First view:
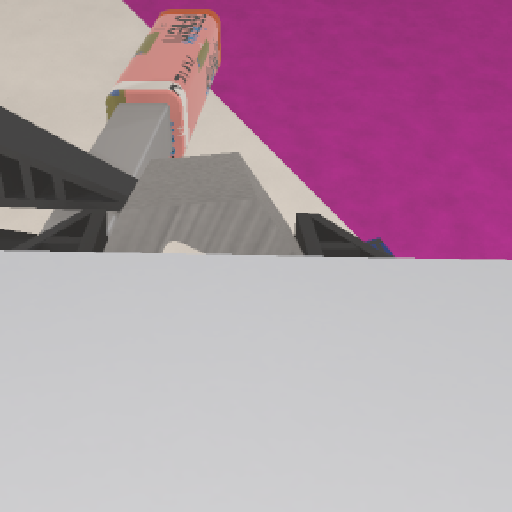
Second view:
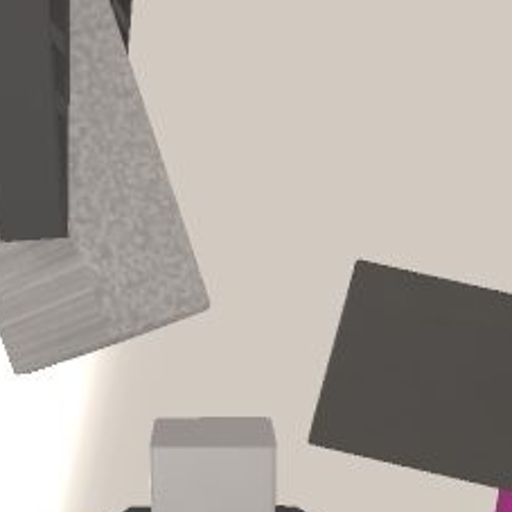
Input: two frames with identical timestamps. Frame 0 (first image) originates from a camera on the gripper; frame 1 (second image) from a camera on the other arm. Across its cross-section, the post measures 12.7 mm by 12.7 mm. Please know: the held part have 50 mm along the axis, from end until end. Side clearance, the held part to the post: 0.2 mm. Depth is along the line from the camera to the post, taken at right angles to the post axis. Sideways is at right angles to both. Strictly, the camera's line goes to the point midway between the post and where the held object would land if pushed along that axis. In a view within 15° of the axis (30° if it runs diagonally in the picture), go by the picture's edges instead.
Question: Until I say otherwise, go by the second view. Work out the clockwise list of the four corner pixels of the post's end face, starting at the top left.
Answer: (155, 417), (271, 417), (277, 447), (149, 448)
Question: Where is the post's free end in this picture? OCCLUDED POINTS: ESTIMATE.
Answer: (213, 431)
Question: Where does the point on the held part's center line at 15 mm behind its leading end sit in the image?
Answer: (73, 221)
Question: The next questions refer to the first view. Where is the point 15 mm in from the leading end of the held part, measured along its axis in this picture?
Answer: (200, 249)
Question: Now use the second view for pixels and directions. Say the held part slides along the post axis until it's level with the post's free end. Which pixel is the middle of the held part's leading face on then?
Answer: (117, 382)
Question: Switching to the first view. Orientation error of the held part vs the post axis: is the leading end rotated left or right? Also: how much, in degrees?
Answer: 0 degrees
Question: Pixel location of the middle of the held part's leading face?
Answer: (201, 230)
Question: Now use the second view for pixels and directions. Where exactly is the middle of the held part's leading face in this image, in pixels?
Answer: (116, 341)
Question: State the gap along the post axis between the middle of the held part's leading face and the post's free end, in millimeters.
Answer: 5.1 mm
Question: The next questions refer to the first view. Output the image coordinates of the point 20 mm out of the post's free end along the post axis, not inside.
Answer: (38, 336)
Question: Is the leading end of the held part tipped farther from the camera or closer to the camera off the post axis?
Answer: Farther
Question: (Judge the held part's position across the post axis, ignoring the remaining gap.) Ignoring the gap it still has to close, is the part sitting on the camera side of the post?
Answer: Yes
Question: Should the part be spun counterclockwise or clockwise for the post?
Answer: Counterclockwise
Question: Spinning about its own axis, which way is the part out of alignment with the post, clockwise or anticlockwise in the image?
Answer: It's out clockwise.
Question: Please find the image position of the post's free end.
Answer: (72, 270)
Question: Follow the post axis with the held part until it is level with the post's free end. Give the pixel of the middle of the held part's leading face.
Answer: (205, 215)
